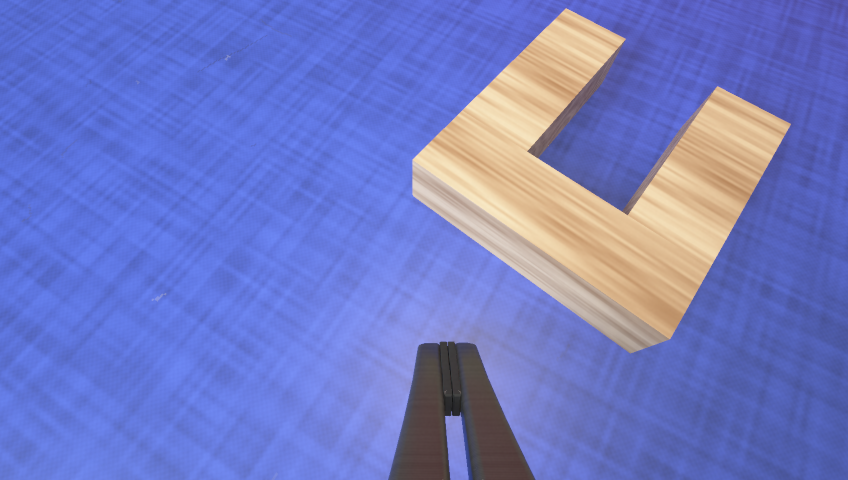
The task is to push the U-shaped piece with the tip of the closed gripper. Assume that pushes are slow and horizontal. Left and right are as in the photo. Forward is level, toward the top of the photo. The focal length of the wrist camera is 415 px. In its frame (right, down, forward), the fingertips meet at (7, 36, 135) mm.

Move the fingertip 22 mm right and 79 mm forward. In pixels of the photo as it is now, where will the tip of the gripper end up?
(497, 152)

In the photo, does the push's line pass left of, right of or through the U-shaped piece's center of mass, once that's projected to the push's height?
Left of it

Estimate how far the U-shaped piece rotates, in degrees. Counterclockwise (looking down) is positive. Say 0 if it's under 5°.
-24
